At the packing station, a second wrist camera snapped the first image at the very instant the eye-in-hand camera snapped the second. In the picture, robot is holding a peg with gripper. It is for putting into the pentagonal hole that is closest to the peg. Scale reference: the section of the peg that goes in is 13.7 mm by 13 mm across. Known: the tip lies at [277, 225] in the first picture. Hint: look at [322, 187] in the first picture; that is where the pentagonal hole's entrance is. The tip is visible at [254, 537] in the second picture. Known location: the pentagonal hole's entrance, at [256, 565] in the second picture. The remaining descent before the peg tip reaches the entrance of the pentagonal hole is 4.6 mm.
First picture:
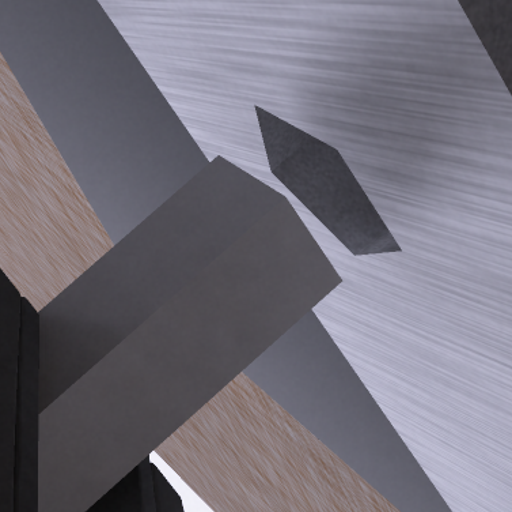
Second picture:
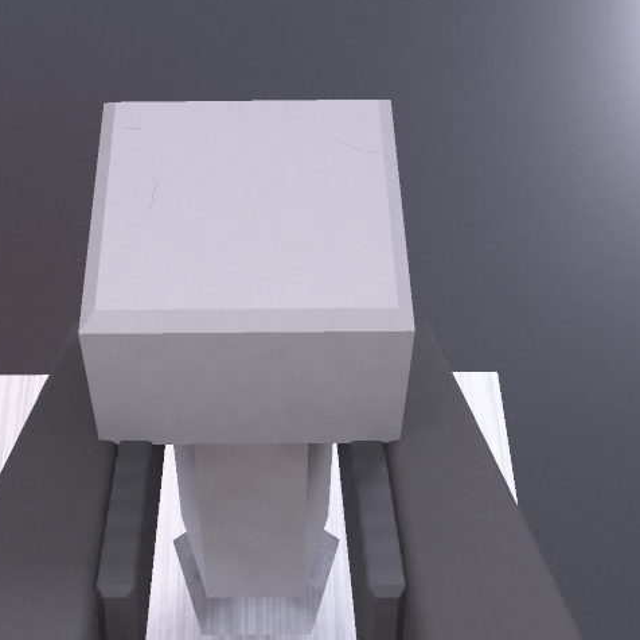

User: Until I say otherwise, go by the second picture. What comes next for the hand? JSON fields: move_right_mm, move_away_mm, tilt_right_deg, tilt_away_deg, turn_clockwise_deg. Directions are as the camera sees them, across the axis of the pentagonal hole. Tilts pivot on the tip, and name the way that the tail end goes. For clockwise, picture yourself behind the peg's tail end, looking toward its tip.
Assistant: {"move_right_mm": 0.1, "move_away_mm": -0.4, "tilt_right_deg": 0, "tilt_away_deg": 0, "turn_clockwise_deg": 0}
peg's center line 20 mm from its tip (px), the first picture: [86, 393]
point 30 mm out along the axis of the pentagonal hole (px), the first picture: [35, 441]
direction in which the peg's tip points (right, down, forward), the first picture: [0.75, -0.65, 0.10]
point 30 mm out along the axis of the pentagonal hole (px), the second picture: [253, 385]
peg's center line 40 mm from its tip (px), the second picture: [248, 256]
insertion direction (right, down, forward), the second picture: [0.01, 0.65, 0.76]
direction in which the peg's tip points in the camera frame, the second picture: [0.01, 0.65, 0.76]
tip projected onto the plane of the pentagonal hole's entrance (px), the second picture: [255, 561]
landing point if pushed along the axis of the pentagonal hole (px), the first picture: [320, 187]
